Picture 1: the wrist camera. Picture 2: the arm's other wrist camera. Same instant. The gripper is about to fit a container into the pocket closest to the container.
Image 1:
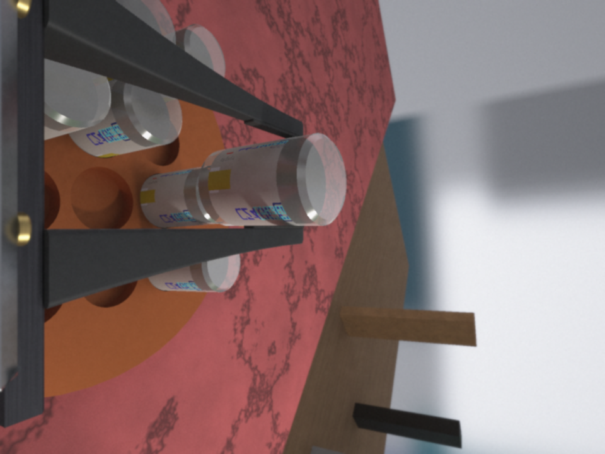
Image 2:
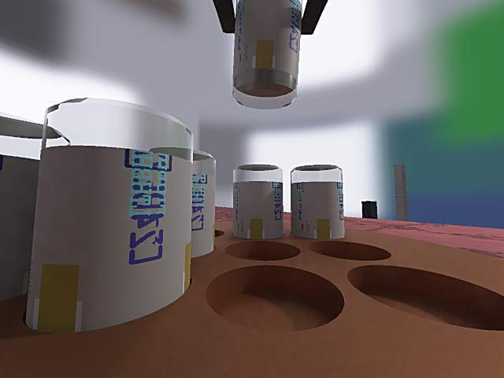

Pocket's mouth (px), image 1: x=104, y=199
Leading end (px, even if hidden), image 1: x=225, y=188
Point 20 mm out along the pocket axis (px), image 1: x=131, y=196
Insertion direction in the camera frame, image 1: [-0.90, 0.06, 0.44]
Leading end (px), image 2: x=263, y=100
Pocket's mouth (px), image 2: x=262, y=248
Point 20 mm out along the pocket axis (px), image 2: x=261, y=204
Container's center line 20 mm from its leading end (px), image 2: x=266, y=60
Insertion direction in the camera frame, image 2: [0.00, 1.00, -0.08]
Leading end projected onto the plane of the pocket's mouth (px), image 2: x=264, y=245
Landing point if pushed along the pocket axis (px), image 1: x=115, y=202
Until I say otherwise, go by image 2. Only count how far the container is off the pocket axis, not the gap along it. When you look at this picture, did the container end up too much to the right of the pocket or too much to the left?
right
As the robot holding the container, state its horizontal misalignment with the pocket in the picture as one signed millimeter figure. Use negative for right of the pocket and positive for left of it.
-1.0 mm
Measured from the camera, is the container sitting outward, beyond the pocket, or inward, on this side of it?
Outward
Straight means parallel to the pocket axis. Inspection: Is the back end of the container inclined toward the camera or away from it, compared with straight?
The back end is inclined 8° toward the camera.
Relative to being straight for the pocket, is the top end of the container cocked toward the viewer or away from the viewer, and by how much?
Toward the viewer, 8°
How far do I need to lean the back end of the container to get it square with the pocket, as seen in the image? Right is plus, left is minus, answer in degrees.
-3°
